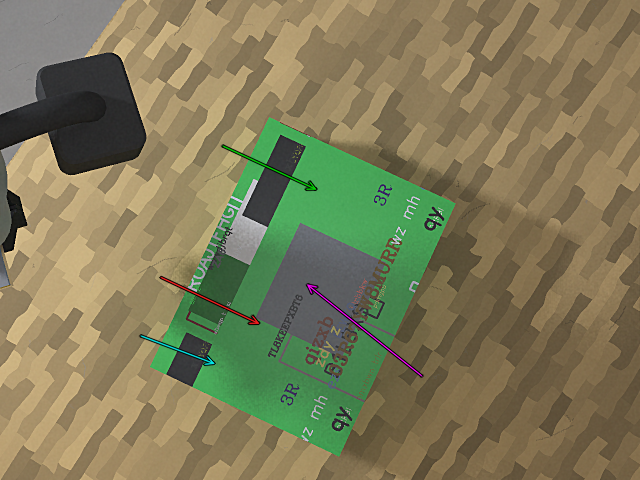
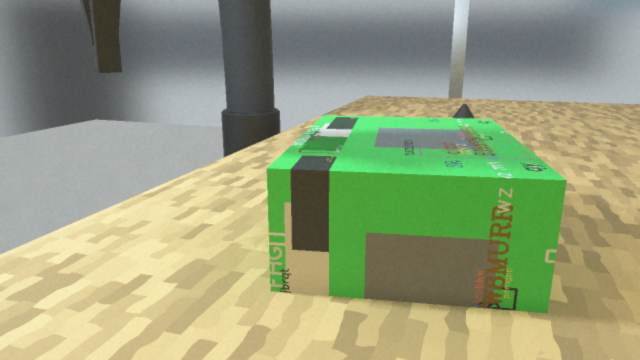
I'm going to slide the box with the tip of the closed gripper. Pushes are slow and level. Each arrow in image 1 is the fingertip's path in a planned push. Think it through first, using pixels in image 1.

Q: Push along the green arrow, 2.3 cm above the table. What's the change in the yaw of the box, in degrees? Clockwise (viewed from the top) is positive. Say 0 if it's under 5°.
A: Center of mass: (304, 286)
Path: (222, 146) to (315, 189)
Looking along the push, its line passes 6.1 cm left of the center of mass.
Pushing on the left turns it clockwise.
Answer: 25
